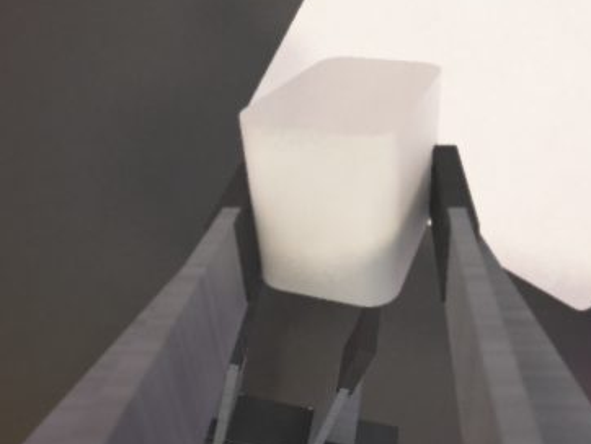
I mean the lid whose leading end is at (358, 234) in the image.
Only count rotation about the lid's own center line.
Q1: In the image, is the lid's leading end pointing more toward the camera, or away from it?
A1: Away

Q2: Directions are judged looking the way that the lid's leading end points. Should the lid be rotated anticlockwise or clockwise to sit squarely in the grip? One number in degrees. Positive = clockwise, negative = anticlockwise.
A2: -16

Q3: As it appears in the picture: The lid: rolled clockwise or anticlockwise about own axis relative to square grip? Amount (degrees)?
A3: 16° clockwise

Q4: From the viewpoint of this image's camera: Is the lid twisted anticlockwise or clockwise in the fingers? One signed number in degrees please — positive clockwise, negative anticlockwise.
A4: 16

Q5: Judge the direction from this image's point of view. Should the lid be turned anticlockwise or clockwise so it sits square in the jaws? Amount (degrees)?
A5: 16° anticlockwise
